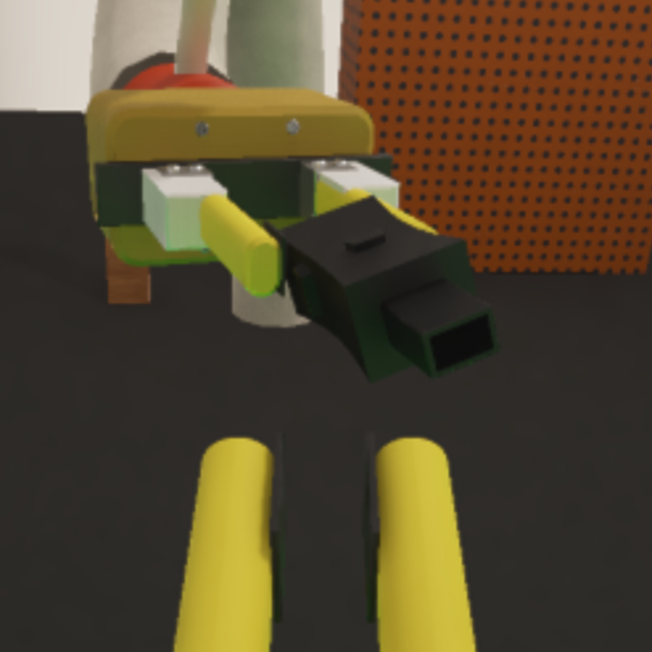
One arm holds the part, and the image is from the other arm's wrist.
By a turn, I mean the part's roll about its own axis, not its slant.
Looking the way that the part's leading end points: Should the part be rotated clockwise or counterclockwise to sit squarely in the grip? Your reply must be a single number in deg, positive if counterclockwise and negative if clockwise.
17.1

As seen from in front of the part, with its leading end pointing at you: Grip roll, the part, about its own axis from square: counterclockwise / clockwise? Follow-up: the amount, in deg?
counterclockwise, 17.1 deg
